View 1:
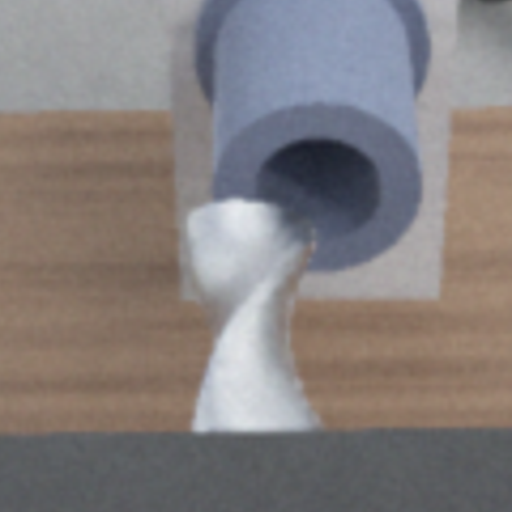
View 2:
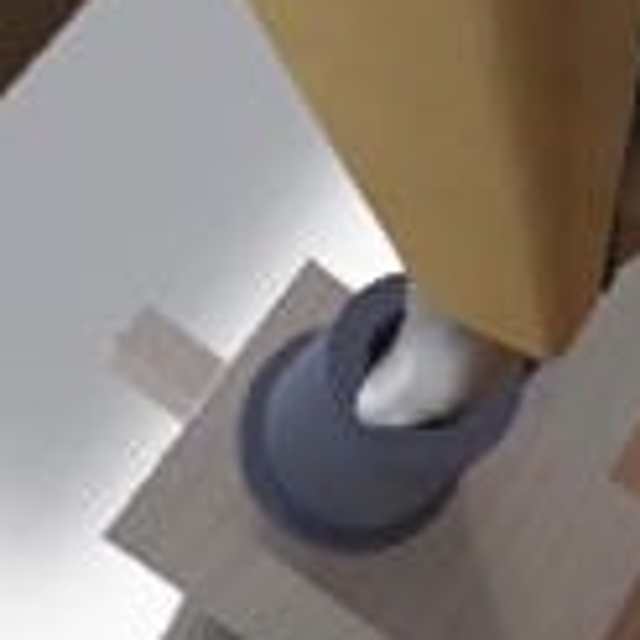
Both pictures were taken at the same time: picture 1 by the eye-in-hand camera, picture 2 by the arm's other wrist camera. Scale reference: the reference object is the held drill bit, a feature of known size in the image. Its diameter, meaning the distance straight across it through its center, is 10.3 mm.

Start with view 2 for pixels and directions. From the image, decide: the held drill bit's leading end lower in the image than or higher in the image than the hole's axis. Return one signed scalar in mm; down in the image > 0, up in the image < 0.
4

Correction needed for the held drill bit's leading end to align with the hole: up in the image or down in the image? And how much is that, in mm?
4 mm up

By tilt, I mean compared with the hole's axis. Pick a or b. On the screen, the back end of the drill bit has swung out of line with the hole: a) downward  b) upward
b

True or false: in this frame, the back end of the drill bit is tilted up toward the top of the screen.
True

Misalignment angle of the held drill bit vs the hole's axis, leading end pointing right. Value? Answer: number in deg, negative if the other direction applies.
-1

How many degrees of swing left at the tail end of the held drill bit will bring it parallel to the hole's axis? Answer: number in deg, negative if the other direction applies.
1
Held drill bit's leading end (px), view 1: (251,225)
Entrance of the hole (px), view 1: (317,191)
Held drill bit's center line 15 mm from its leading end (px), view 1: (259,346)
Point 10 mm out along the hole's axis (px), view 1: (320,265)
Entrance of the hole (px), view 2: (427,367)
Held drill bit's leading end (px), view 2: (403,380)
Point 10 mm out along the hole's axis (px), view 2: (466,329)
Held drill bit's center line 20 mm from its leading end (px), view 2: (494,288)
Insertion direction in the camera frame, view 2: [-0.39, 0.36, 0.85]
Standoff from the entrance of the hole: 7 mm
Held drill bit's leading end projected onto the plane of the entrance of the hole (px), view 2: (377,405)
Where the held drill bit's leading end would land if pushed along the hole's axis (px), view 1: (252,175)

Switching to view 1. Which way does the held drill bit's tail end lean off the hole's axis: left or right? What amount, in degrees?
2° right

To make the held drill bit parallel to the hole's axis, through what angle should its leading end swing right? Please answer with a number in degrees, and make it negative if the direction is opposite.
2

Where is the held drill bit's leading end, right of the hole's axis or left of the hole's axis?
Left

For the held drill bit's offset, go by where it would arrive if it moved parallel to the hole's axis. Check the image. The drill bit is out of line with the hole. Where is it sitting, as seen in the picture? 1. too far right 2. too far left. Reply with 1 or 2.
2
